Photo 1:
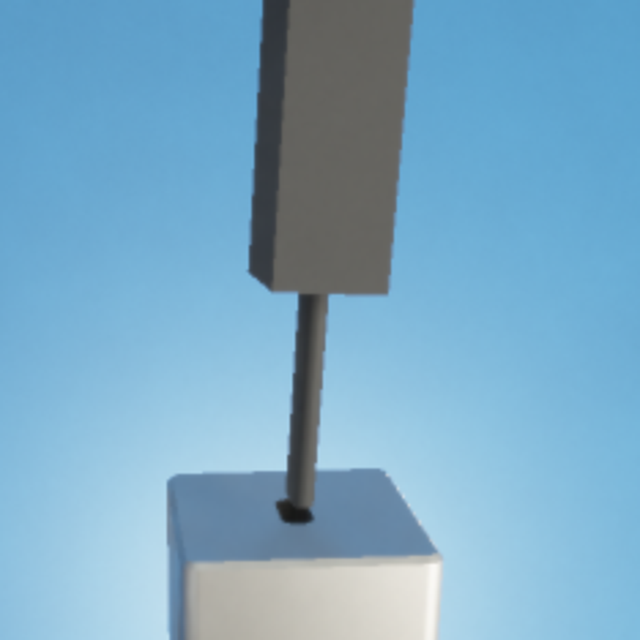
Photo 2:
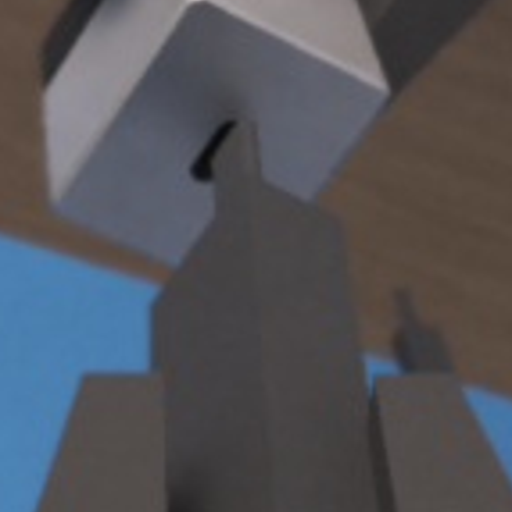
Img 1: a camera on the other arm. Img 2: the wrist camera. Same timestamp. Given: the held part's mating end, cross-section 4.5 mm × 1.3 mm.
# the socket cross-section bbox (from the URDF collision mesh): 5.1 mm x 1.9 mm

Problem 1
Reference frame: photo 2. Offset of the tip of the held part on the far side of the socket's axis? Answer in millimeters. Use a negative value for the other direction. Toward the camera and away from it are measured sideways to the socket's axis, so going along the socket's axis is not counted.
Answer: -1.3
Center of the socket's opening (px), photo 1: (294, 511)
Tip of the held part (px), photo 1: (299, 500)
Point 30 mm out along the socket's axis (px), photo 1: (304, 10)
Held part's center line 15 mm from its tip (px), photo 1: (315, 258)
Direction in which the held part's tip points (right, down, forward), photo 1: [-0.04, 0.94, 0.34]
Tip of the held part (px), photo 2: (234, 142)
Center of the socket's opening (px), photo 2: (218, 152)
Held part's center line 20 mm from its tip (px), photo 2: (248, 328)
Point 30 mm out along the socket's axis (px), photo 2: (279, 440)
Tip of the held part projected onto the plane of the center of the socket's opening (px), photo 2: (231, 132)
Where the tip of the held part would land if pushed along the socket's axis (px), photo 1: (298, 519)
